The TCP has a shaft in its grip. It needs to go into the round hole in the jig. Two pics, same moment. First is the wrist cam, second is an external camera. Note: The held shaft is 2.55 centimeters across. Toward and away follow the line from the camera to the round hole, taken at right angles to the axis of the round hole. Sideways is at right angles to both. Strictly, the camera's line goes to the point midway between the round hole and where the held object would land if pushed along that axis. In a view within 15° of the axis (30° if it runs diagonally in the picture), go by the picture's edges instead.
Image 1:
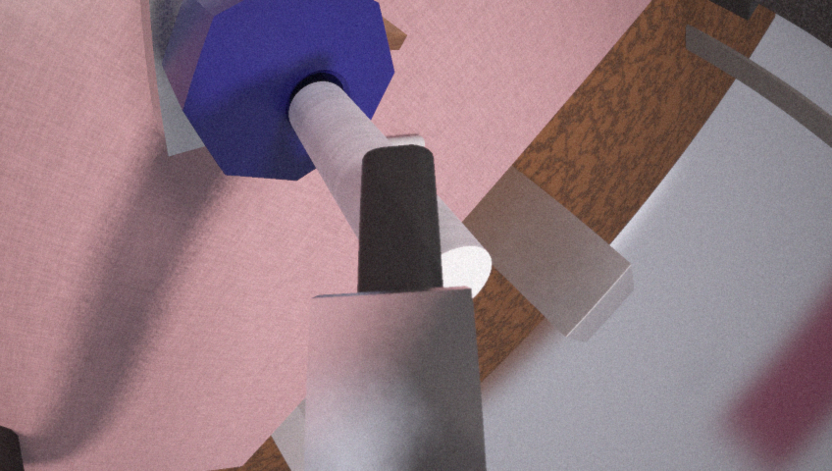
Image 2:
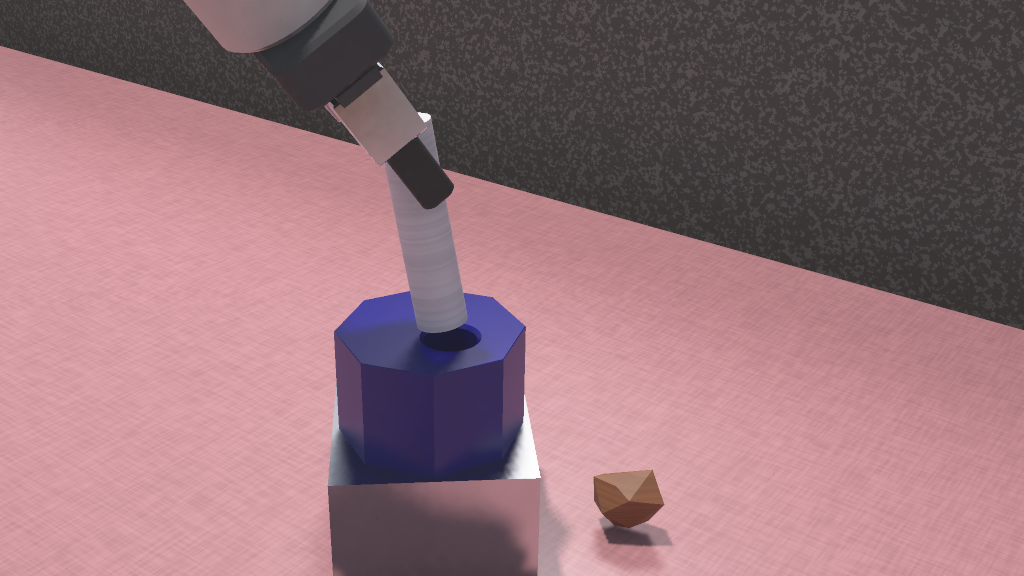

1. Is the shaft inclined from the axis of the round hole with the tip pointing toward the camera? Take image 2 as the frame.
Yes
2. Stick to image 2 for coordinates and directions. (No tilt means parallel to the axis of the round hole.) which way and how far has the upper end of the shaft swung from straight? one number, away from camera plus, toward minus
+2°
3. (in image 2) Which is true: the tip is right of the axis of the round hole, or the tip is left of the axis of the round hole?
Left
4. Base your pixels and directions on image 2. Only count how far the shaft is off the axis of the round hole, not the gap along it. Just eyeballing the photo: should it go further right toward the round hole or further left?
It should go further right.
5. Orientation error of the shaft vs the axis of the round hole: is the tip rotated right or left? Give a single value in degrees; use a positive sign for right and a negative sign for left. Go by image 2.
9
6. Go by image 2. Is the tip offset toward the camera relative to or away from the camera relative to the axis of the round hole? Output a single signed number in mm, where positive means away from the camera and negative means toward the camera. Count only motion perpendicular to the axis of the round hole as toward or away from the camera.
1.0
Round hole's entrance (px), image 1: (318, 103)
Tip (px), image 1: (318, 110)
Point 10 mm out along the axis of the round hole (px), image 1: (329, 112)
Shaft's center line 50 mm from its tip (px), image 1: (364, 172)
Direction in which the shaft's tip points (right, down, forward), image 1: [-0.45, -0.63, 0.63]
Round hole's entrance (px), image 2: (450, 336)
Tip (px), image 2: (442, 321)
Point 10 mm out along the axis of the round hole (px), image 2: (450, 318)
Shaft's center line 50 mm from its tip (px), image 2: (424, 227)
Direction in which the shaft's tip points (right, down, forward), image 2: [0.15, 0.90, 0.40]
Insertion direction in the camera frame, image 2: [-0.02, 0.90, 0.43]
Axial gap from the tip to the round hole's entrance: 8.2 mm
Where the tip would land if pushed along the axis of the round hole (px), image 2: (442, 335)
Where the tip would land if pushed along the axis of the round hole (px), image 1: (310, 102)
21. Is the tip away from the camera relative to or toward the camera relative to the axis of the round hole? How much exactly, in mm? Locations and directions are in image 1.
Toward, 3.5 mm
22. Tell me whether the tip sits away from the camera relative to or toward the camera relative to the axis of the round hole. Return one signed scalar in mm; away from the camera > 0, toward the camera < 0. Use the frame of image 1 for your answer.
-3.5
